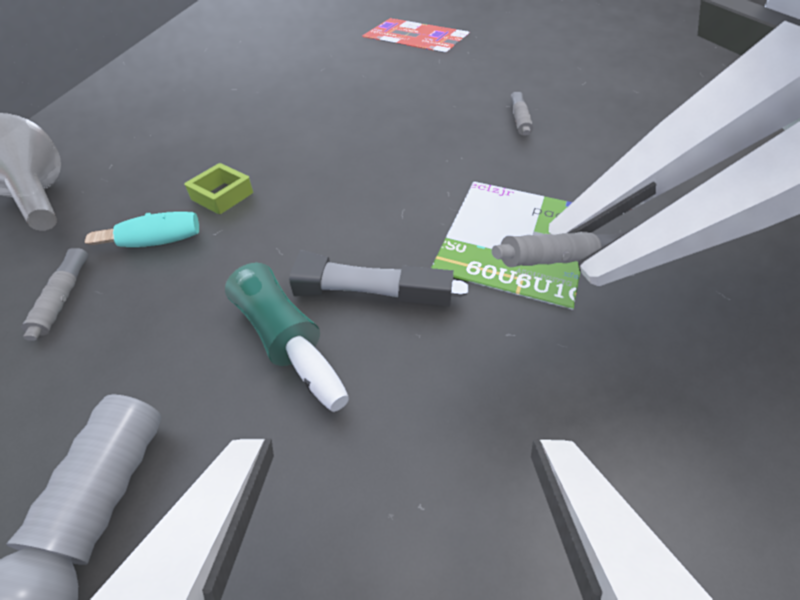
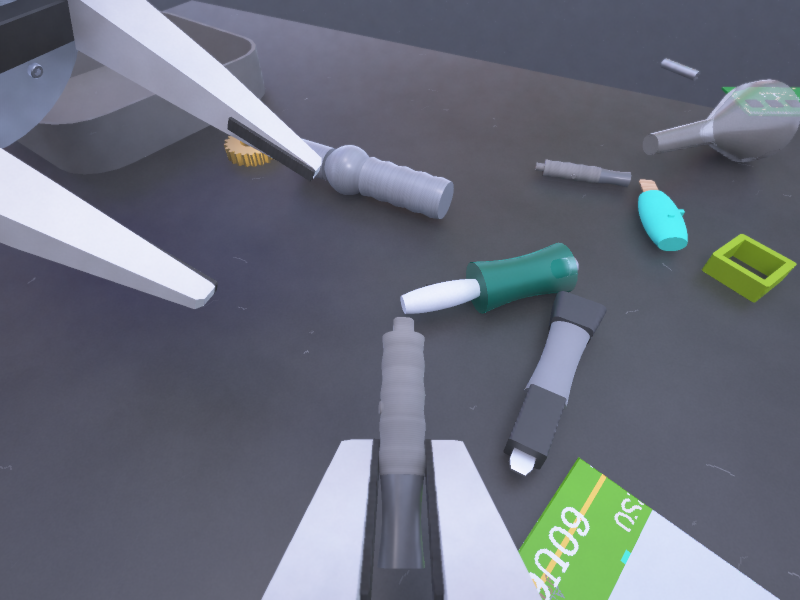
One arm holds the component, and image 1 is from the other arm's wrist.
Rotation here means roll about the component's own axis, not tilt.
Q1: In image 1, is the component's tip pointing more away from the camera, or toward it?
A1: Toward
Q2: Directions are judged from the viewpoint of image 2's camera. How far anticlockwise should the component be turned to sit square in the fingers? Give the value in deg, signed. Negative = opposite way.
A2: 12
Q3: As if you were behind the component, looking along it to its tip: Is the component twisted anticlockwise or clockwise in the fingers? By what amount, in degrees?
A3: 12 degrees clockwise
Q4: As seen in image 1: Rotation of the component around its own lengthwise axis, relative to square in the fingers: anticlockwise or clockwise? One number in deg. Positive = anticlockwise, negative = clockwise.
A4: 12
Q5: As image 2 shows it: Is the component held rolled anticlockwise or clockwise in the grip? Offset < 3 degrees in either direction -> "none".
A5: Clockwise
